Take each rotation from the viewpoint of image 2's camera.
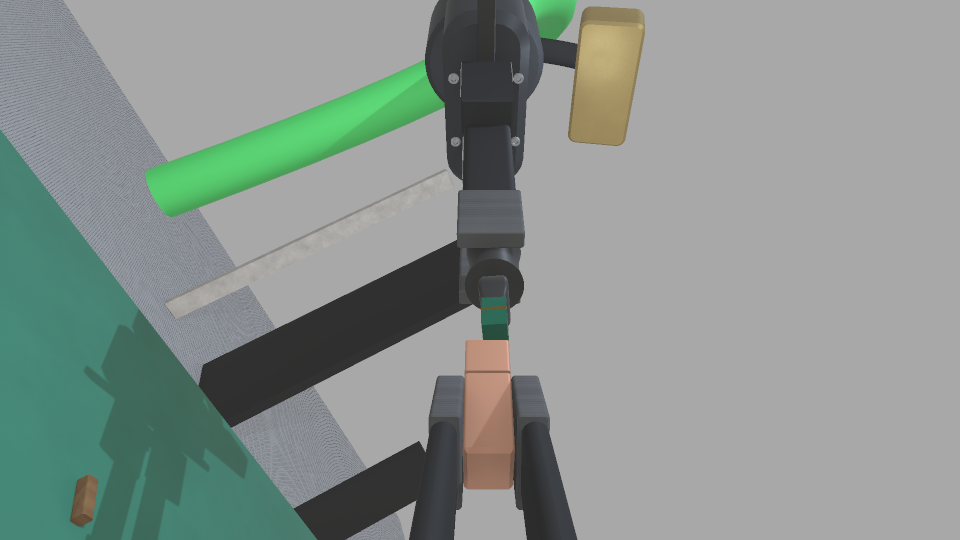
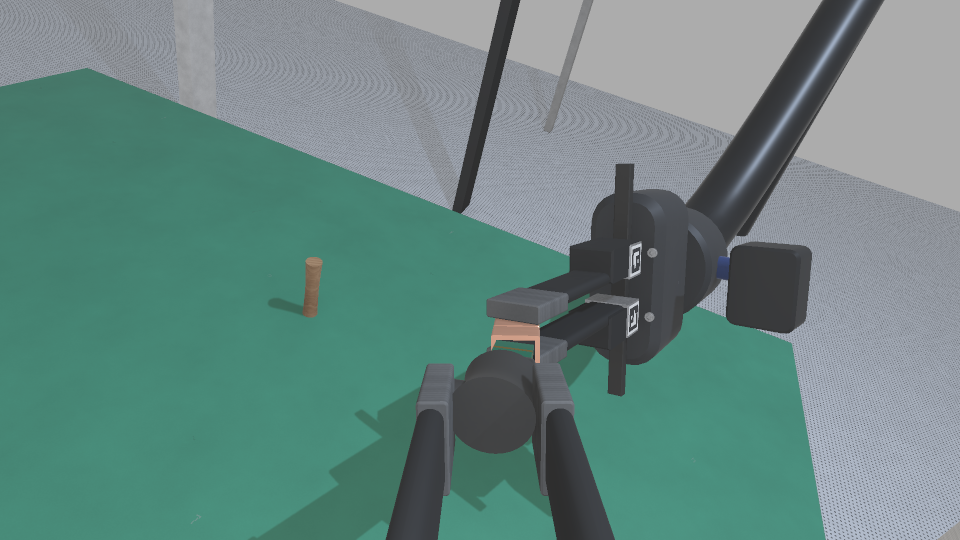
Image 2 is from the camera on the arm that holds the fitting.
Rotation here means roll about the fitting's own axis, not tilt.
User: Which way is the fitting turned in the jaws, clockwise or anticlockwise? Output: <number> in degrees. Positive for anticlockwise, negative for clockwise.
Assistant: -5
